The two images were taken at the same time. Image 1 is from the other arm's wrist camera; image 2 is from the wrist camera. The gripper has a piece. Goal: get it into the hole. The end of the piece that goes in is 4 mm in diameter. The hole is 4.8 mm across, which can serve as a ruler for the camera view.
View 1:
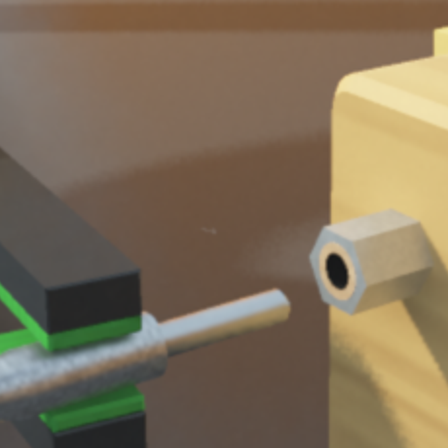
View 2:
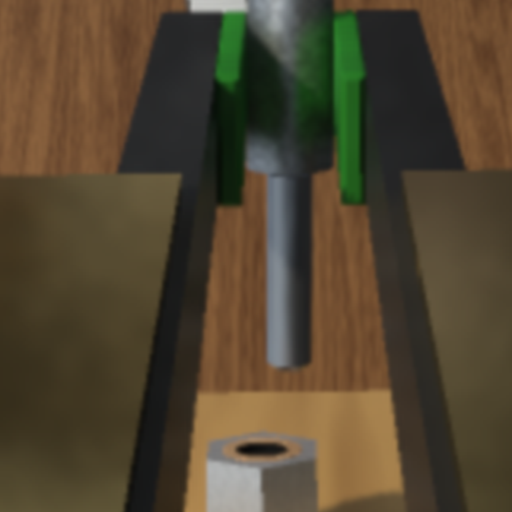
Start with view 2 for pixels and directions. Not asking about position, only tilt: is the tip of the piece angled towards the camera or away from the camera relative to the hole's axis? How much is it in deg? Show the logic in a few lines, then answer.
If it were straight, the piece would be seen about 75° from end-on
It's seen about 74° from end-on
Its back end leans 75 - 74 = 1° towards the camera, so its tip points away from the camera
=> away, 1°
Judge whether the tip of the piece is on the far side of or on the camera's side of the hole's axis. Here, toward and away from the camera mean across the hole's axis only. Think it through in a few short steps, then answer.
View 2: tip at [289, 367], hole at [262, 449]
View 1: tip at [283, 304], hole at [337, 271]
Let g be the gap along the axis, d the offset away from view 2's camera, and s the offset to the right in view 2
s ≈ 2.5 mm
In view 2 it looks 7.1 mm out along the axis: 0.96 g + 0.29 d = 7.1
In view 1 it looks 7.3 mm out along the axis: 0.82 g - 0.5 d + 0.27 s = 7.3
Solving: g = 7.6 mm, d = -0.7 mm
=> camera's side
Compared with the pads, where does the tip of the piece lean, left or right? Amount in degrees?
left, 1°
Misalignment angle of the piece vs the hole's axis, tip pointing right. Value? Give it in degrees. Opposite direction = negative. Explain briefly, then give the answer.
Tip at [289, 367]
30 mm back along its center line: [290, 30]
If it were straight, that would be at [285, 29]
The difference has a component of 4.7 px right
At about 11.51 px/mm, that's 4.7 / 11.51 = 0.4 mm
Its back end leans asin(0.4 / 30) = 1° that way, so its tip points left
=> -1
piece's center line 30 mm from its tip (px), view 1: [53, 373]
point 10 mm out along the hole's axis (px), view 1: [269, 291]
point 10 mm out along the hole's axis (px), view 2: [260, 338]
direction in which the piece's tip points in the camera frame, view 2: [0.00, 1.00, 0.09]
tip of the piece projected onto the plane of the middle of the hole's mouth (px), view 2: [290, 451]
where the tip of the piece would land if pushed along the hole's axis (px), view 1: [333, 288]
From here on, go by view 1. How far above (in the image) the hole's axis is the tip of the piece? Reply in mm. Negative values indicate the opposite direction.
-1.9
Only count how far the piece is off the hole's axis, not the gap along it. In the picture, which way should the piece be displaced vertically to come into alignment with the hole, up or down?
Up
